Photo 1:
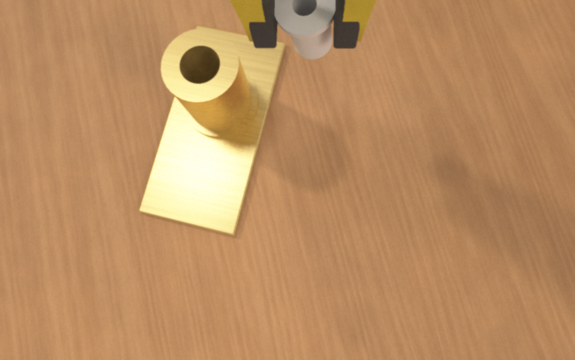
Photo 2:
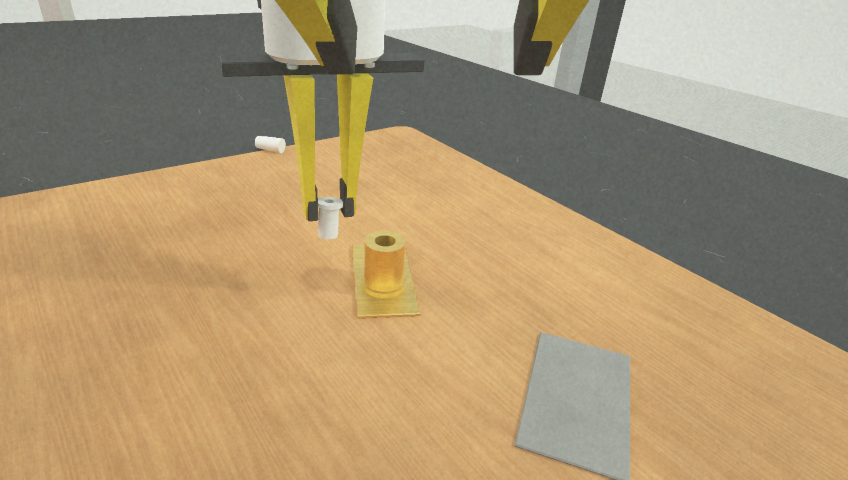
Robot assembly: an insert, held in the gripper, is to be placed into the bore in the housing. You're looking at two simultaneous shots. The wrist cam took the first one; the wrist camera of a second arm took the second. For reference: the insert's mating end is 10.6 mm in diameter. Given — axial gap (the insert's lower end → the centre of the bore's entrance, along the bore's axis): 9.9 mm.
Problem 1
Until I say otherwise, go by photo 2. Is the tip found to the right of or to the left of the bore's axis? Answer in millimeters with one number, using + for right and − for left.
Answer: -31.9
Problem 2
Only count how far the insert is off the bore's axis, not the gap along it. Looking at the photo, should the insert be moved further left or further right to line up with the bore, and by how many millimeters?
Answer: Further right, 31.9 mm
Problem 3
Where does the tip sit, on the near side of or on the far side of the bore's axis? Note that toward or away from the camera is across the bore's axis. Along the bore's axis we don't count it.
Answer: Near side
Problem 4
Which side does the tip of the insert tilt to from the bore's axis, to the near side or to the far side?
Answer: Near side
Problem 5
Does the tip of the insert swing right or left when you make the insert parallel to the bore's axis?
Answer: Right
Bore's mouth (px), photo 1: [199, 64]
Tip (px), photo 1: [312, 40]
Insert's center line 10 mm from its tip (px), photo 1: [309, 23]
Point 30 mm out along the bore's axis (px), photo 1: [164, 3]
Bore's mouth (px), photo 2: [385, 240]
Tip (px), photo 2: [327, 235]
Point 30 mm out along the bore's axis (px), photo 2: [387, 194]
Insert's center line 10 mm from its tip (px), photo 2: [328, 218]
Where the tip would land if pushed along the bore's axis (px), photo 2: [328, 250]
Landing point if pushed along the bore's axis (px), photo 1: [312, 57]
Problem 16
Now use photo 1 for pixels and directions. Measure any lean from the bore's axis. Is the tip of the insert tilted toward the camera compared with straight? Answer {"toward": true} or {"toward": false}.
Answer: {"toward": false}
